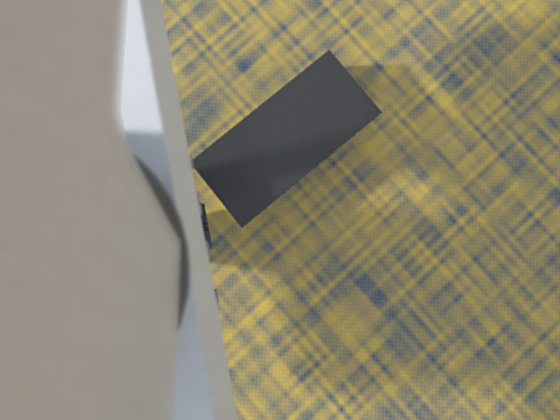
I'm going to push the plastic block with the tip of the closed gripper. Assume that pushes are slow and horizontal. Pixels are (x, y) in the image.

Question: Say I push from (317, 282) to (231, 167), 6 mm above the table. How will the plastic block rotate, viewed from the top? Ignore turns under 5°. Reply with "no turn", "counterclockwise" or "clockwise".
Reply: clockwise
